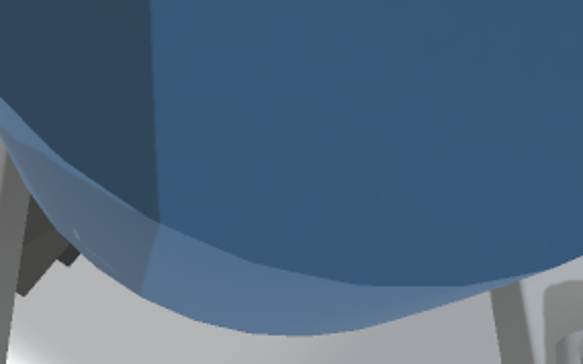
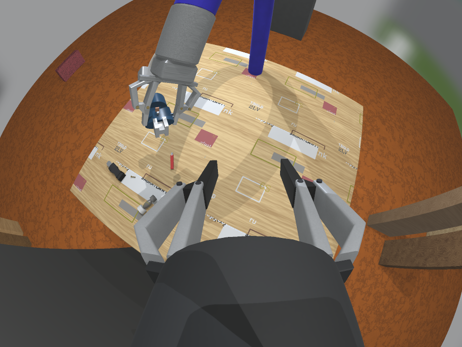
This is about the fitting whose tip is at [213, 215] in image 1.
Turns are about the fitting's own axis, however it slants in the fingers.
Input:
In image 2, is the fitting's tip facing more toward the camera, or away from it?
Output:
toward
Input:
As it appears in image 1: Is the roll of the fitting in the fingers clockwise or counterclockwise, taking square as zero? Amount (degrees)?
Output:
19° clockwise
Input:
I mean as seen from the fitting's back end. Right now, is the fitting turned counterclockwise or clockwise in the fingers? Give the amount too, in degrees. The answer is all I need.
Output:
19° clockwise
